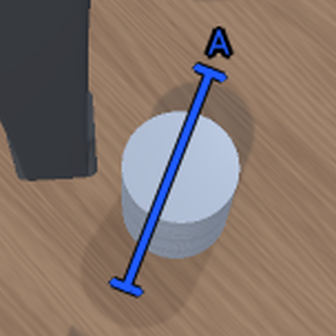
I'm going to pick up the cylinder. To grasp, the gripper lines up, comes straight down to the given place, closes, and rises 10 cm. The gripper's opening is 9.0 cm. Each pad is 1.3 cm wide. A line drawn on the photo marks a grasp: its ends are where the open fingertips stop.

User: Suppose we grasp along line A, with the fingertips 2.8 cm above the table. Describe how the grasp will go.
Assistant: It's held firmly, and lifts cleanly.
